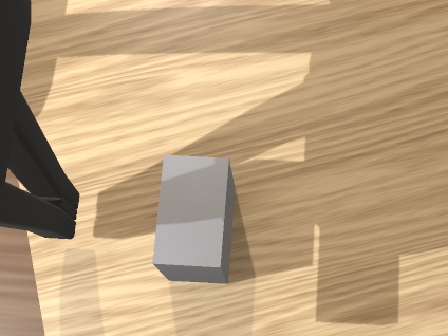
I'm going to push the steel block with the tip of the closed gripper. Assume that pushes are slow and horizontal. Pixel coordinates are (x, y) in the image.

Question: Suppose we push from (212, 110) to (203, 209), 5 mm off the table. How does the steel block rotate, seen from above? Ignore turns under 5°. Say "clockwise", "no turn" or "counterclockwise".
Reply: no turn
